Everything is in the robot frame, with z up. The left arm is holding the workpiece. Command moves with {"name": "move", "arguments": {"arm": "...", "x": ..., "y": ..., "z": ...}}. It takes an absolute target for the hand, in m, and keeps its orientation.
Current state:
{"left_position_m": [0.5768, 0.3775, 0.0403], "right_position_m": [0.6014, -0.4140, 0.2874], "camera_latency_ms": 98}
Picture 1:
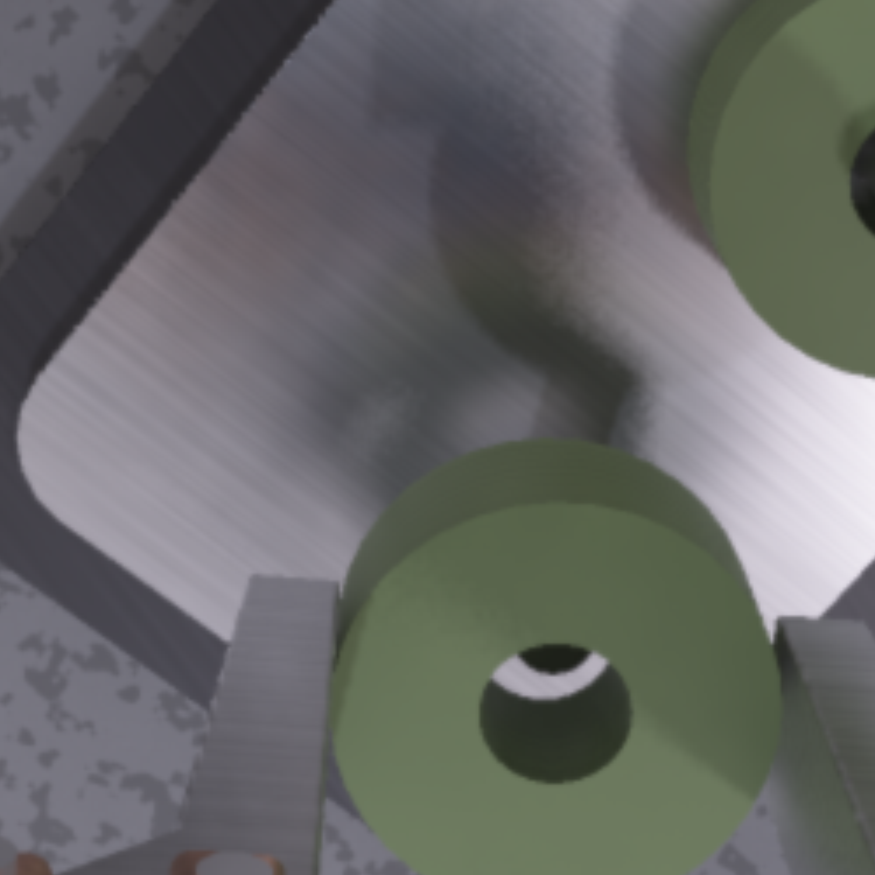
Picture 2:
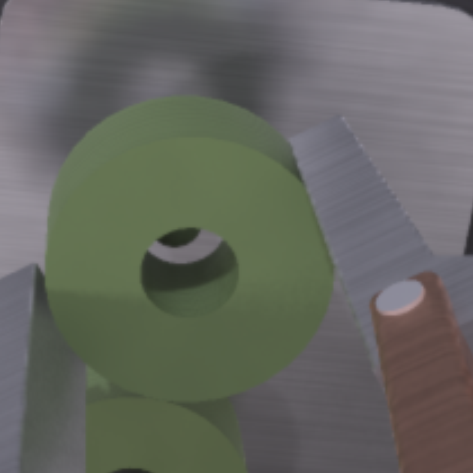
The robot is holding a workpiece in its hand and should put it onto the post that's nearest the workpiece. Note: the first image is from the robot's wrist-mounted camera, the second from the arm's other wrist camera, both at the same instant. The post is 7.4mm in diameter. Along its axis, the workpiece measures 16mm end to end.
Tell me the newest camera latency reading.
98 ms
